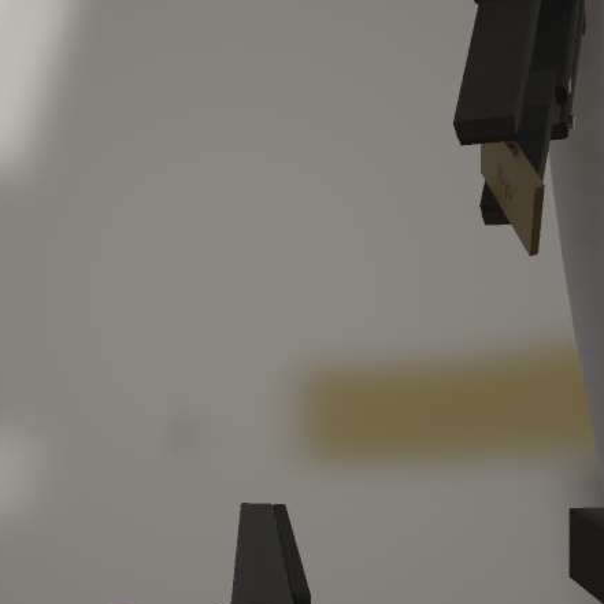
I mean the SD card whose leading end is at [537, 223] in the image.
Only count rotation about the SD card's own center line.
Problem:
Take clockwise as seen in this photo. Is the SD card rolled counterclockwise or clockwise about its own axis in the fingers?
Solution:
Clockwise

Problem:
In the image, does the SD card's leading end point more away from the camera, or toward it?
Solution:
Toward

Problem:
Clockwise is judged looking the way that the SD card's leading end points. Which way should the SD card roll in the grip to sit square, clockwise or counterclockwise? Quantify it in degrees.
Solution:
Clockwise, 9.9°
